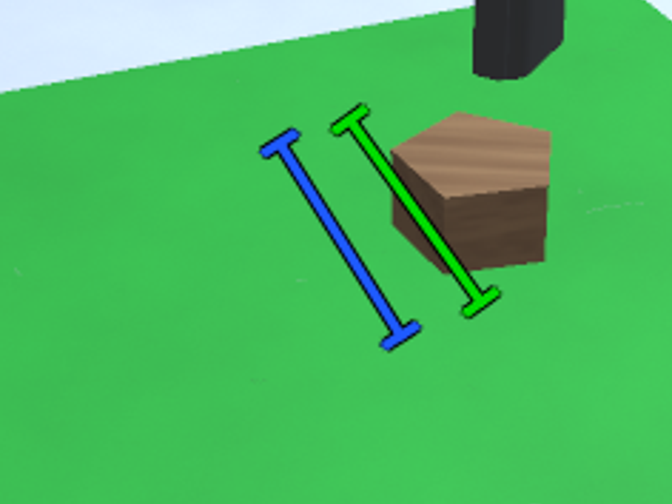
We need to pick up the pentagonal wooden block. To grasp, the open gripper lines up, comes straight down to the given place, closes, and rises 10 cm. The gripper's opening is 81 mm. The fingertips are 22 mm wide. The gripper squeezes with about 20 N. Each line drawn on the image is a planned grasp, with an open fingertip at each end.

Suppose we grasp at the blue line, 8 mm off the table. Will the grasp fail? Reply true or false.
true
